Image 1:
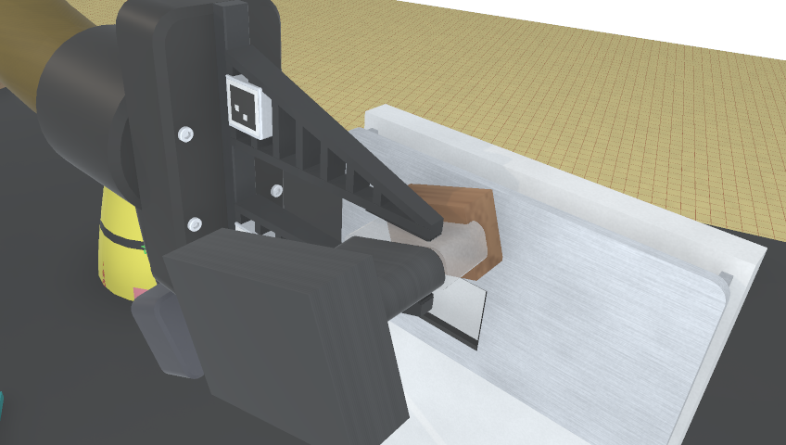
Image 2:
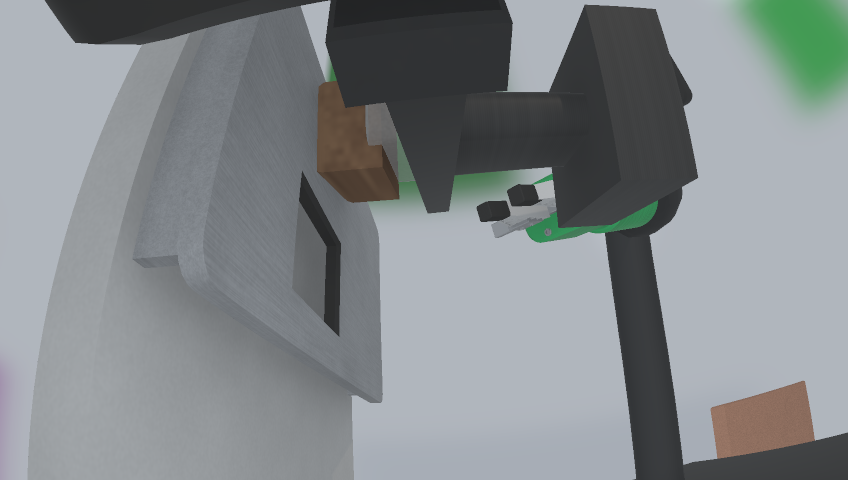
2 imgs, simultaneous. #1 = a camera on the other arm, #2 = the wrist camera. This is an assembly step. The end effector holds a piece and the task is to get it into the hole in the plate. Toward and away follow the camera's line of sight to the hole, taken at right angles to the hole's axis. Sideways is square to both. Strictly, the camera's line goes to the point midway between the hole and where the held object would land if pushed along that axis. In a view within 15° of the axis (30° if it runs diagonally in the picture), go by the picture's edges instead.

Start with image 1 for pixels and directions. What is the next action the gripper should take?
Turn the piece 18° clockwise, as seen from its rear end. Move the piece 18.8 mm toward the bottom of the picture and 28.8 mm to the far side. Then slide it straight in.
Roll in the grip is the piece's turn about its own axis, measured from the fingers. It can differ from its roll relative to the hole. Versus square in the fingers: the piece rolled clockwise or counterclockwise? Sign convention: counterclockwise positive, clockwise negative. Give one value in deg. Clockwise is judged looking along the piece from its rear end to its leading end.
18
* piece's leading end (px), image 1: (457, 219)
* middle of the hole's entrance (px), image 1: (440, 299)
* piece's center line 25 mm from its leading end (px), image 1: (407, 251)
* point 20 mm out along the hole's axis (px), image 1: (404, 326)
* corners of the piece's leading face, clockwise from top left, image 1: (415, 183), (492, 189), (502, 256), (427, 244)
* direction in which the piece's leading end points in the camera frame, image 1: [0.65, -0.38, 0.65]
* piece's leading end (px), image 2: (333, 148)
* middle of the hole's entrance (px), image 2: (321, 261)
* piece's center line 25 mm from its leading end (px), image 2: (426, 140)
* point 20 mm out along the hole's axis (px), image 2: (409, 254)
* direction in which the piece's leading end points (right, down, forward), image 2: [-1.00, 0.06, 0.06]
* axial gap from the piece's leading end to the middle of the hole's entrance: 0.5 mm
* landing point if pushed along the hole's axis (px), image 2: (331, 148)
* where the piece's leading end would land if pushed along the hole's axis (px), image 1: (458, 218)
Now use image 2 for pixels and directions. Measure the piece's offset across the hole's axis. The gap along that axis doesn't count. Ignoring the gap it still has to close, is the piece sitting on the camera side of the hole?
No
